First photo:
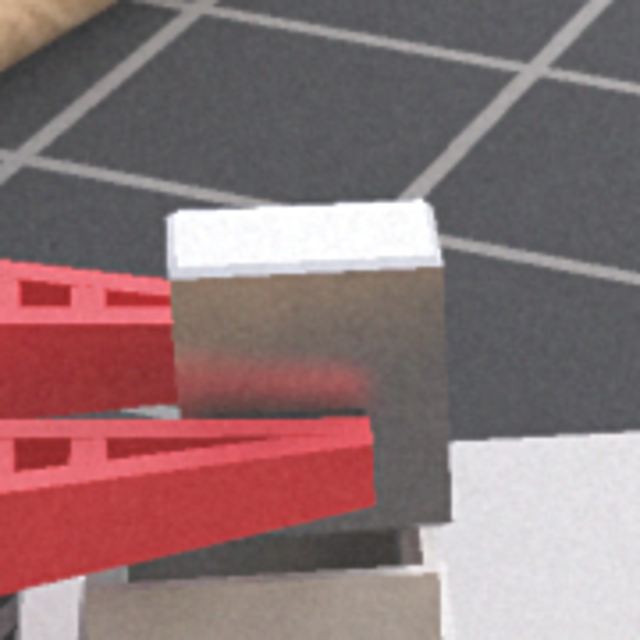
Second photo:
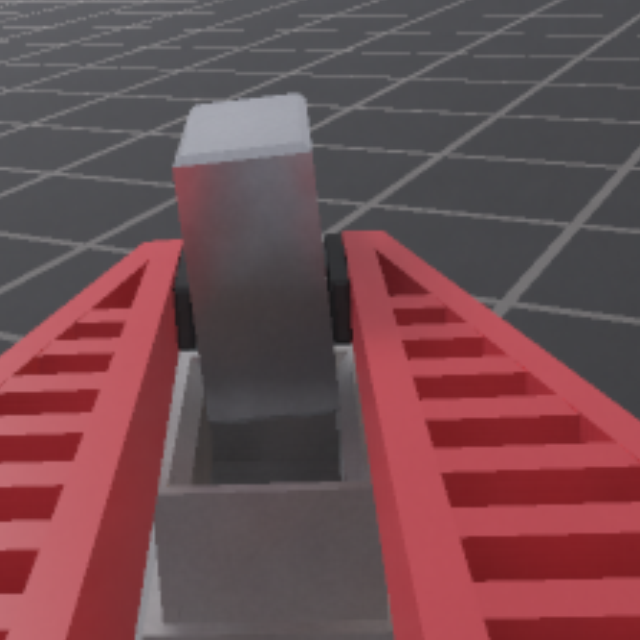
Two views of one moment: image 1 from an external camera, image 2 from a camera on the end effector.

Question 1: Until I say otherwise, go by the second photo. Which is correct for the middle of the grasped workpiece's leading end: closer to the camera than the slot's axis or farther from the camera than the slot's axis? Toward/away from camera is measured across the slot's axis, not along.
farther
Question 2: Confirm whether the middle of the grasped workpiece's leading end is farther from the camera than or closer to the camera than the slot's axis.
farther
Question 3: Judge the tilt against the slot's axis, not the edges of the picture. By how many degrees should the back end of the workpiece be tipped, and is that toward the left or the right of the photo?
3°, toward the right.
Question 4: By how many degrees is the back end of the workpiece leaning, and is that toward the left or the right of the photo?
3°, toward the left.
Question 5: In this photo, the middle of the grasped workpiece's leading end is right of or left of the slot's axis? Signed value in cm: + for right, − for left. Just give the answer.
0.12
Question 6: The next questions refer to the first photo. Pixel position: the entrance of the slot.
(259, 521)
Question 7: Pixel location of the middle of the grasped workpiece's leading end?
(318, 504)
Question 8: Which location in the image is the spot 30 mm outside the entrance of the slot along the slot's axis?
(243, 266)
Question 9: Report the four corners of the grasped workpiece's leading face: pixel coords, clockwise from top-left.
(196, 483), (433, 468), (443, 527), (198, 542)
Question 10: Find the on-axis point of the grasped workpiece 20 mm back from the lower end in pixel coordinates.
(308, 331)
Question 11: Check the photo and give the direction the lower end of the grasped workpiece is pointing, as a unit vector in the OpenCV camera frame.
[-0.05, 0.86, 0.50]
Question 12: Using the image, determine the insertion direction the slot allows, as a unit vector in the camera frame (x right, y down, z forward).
[-0.06, 0.83, 0.55]
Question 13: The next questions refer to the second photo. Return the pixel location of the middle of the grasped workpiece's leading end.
(275, 371)
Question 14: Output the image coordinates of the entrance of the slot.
(267, 411)
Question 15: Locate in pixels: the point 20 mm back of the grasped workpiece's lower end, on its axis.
(255, 212)
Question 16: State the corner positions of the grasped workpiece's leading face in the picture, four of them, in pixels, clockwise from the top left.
(226, 335), (323, 325), (333, 413), (218, 424)
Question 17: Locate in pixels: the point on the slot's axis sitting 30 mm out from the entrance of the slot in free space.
(251, 160)
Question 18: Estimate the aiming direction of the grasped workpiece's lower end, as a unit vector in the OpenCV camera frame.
[0.13, 0.96, 0.23]
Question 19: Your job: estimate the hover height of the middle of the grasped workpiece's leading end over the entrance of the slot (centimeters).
0.22
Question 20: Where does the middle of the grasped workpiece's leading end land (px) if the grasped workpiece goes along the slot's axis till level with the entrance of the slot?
(276, 387)
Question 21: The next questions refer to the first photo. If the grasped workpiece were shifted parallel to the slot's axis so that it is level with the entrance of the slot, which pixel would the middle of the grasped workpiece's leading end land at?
(319, 522)
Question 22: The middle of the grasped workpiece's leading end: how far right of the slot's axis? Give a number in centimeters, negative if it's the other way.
0.61
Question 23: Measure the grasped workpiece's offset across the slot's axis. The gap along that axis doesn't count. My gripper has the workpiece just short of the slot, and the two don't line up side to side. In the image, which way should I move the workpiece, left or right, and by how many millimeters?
Left, 6.1 mm
